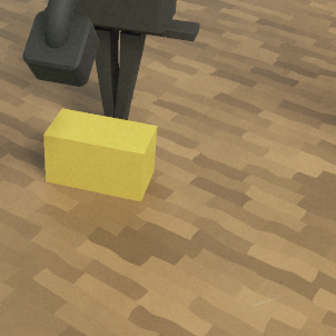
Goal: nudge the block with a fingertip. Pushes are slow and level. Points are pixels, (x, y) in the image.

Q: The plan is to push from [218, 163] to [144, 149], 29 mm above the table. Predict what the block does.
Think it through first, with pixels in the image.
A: In the image, it goes mostly left.
The center of mass is at [100, 154]. Projected to the push's height, it's at [100, 141].
The push's line passes through the center of mass.
Pushing left, through the center of mass, slides it with almost no turn.
Answer: It slides along with almost no turn.
